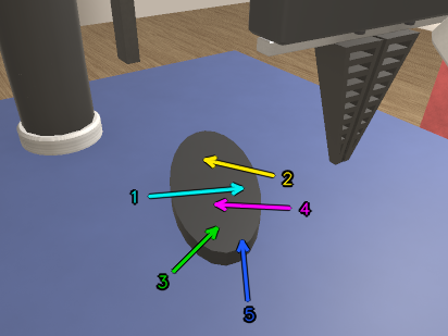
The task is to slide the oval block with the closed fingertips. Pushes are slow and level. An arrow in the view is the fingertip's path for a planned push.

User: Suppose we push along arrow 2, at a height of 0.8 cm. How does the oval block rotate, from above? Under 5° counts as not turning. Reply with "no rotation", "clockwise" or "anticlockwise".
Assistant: anticlockwise
